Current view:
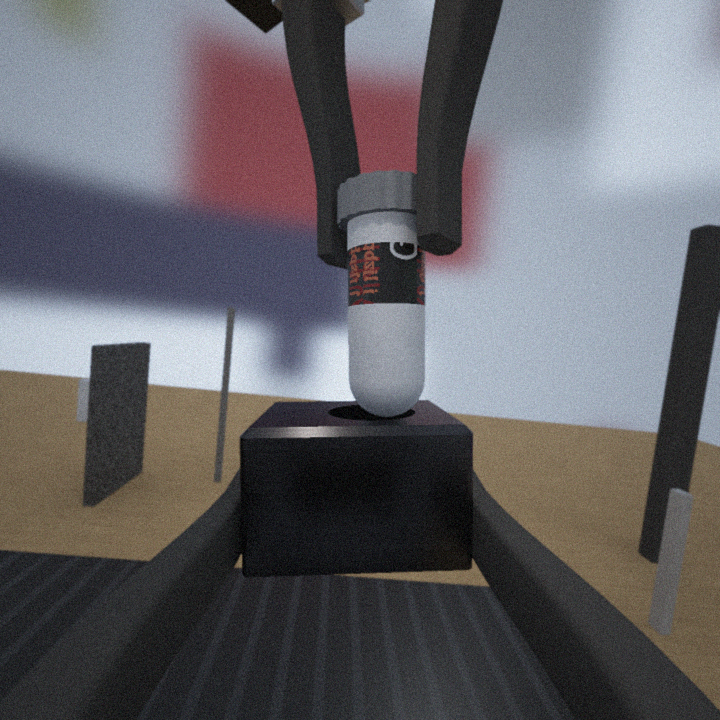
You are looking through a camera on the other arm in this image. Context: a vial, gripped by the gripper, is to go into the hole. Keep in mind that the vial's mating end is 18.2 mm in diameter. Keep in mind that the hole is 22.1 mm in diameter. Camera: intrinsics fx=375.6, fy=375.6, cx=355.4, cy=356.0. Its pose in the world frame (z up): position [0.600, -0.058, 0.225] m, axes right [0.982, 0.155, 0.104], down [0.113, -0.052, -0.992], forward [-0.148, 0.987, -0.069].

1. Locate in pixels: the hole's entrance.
[371, 411]
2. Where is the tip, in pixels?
[386, 415]
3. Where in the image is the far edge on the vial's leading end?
[386, 413]
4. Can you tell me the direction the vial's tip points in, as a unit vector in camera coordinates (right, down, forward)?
[0.01, 1.00, 0.04]
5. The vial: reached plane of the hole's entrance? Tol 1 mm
yes
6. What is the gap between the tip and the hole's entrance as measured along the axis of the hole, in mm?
0.1 mm
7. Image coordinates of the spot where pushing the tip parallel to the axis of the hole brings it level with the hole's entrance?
[386, 415]
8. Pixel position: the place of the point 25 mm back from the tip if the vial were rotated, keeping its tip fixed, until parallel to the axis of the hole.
[386, 310]
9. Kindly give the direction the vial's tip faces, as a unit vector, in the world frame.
[0.11, -0.01, -0.99]
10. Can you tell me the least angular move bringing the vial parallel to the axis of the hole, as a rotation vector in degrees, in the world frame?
[0, 0, 0]
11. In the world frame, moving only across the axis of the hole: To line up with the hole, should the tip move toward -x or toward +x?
-x
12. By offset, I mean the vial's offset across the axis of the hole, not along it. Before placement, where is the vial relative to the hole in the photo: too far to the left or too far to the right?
It's too far to the right.
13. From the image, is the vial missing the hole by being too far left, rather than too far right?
No
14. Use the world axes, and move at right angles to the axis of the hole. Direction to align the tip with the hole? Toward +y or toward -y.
+y
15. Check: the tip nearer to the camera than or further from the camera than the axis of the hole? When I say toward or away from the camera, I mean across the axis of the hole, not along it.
nearer
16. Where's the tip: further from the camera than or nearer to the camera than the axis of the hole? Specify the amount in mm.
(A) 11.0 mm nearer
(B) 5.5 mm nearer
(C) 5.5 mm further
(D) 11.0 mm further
B
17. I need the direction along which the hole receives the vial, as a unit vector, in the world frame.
[0.11, -0.01, -0.99]
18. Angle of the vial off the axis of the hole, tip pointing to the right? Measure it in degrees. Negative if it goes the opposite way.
0
